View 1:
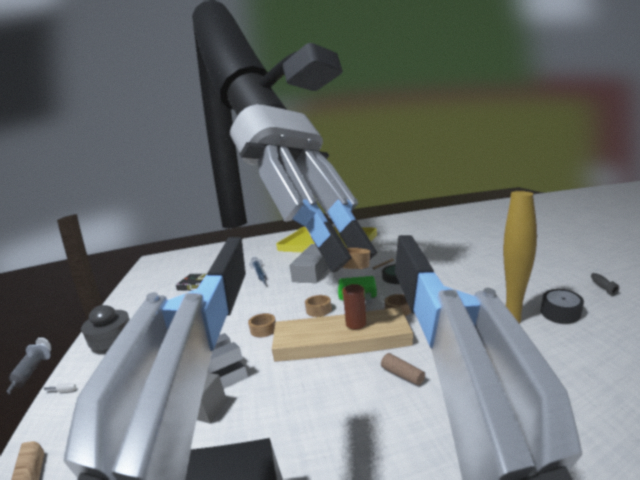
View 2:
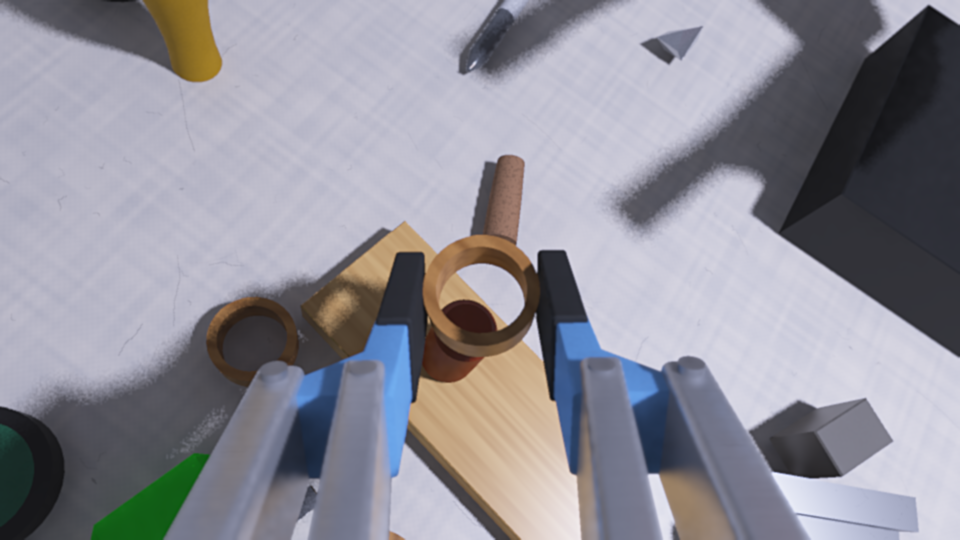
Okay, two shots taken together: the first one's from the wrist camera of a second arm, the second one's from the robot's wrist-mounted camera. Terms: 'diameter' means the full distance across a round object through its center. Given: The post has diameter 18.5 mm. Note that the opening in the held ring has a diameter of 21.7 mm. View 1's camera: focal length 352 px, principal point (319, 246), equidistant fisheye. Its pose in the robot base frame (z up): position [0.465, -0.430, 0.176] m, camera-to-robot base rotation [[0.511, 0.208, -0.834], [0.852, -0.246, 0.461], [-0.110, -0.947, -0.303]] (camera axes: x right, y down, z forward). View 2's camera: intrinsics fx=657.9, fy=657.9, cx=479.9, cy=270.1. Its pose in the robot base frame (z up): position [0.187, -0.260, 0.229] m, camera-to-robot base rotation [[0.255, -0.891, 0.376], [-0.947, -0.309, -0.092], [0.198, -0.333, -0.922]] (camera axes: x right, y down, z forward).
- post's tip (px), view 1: (353, 287)
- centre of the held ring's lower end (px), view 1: (352, 265)
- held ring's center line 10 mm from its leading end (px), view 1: (352, 253)
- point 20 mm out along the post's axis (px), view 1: (351, 265)
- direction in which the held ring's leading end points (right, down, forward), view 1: [-0.03, 0.99, 0.16]
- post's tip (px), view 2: (467, 328)
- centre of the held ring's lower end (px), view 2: (481, 303)
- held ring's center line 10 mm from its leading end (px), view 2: (481, 291)
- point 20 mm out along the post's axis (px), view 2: (481, 308)
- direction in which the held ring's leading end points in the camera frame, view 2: [0.01, 0.34, 0.94]
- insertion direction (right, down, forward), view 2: [-0.20, 0.33, 0.92]
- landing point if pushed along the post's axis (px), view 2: (467, 324)
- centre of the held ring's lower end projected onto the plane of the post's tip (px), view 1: (354, 287)
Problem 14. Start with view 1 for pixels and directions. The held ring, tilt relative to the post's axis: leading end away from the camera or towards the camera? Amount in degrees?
9° towards
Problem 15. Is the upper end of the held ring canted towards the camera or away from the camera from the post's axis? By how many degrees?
9° away
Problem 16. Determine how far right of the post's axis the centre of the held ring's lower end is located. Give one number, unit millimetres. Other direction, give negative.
0.9
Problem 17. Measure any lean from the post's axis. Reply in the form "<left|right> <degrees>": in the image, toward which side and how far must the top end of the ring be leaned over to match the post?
left 7
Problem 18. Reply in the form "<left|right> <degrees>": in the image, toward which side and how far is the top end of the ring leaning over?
right 7
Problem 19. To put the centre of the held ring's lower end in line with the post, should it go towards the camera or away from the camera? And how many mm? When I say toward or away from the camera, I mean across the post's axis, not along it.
0.8 mm away
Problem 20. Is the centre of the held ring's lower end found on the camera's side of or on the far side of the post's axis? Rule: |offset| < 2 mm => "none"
none
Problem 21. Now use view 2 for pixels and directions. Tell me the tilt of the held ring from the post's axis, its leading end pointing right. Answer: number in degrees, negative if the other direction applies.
12
